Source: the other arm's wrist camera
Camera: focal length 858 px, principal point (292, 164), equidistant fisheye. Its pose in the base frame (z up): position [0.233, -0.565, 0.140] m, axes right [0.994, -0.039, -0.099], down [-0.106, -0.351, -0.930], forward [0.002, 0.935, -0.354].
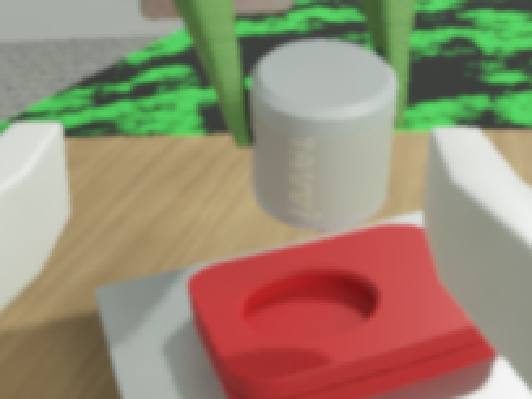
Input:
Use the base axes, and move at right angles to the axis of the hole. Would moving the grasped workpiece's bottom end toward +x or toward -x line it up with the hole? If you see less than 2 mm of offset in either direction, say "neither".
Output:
-x
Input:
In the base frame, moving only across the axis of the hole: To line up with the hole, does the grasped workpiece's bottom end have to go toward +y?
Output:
No
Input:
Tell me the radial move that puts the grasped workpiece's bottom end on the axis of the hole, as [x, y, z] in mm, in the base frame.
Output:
[-5.7, -4.7, 0.0]
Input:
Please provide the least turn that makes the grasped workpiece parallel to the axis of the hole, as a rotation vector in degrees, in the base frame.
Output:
[-17, -6, 0]
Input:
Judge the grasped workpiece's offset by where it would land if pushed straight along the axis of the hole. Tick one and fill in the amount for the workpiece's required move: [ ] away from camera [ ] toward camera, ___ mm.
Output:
Toward camera, 4.8 mm
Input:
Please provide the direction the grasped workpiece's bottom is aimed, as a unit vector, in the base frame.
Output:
[-0.10, 0.29, -0.95]
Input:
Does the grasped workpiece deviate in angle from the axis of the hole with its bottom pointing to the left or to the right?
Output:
Left
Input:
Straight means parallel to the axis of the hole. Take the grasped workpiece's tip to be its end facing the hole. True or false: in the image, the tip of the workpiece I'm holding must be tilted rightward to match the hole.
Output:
True
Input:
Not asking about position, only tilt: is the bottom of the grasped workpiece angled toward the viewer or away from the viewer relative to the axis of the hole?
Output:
Away
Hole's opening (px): (308, 301)
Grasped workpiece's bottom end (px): (318, 192)
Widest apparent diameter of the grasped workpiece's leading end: 117 px
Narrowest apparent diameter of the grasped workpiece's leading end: 74 px
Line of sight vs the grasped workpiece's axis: 51 degrees
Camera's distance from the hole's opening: 23.0 cm
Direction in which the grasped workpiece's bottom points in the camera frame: [-0.02, 0.79, 0.61]
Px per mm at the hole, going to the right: 3.7
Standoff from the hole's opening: 29.2 mm
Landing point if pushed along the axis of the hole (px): (328, 290)
